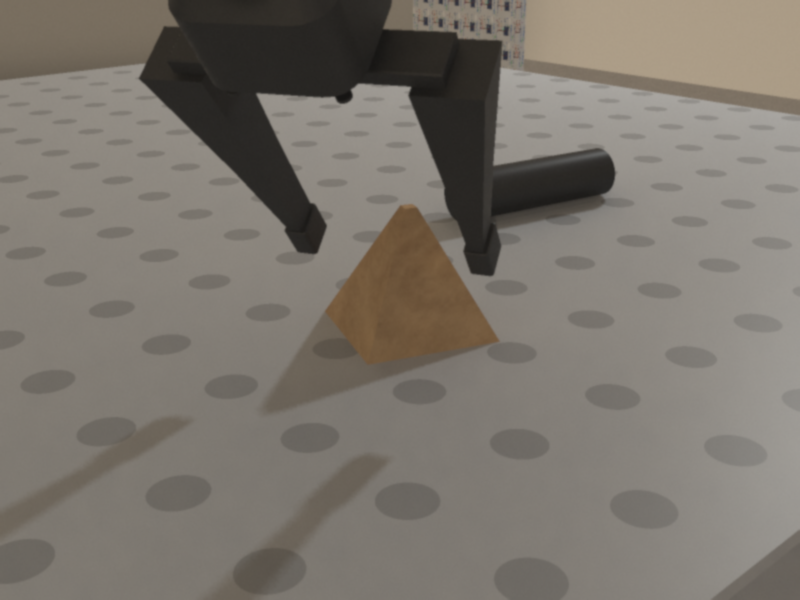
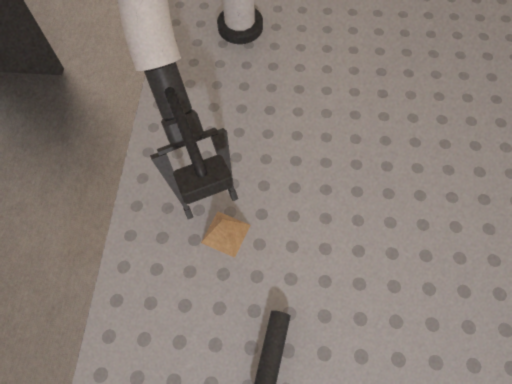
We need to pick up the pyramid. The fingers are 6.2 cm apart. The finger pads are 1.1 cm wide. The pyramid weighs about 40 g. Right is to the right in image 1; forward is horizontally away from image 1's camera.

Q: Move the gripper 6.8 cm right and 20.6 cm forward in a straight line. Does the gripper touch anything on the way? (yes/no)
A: no
